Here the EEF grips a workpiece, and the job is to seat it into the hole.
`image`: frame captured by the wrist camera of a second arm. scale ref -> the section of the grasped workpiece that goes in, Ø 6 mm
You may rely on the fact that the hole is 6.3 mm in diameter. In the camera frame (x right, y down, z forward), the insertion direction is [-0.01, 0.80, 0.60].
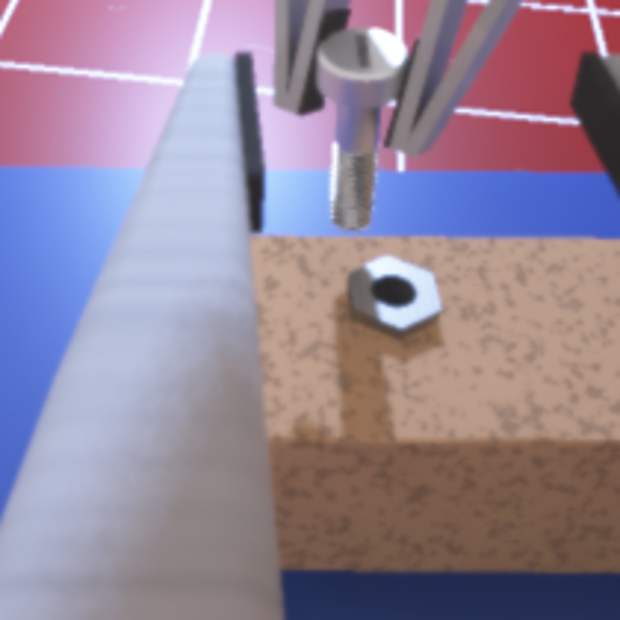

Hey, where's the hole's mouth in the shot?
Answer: (393, 290)
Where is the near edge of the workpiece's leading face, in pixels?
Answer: (348, 232)
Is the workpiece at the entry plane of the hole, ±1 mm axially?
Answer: No
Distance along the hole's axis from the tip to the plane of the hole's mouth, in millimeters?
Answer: 4.1 mm
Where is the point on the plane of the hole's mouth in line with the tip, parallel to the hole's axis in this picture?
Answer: (348, 240)
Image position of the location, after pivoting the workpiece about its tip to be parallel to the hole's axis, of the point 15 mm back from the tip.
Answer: (363, 135)
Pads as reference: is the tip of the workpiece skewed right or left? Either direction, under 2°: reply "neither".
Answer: Right
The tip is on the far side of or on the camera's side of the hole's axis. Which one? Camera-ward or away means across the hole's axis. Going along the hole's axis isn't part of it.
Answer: Far side
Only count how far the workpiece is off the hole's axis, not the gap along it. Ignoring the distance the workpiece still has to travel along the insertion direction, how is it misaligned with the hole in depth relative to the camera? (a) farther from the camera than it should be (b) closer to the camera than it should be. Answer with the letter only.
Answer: a
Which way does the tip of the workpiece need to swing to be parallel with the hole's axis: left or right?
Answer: Left
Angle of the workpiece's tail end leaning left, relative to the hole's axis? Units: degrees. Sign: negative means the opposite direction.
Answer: 3
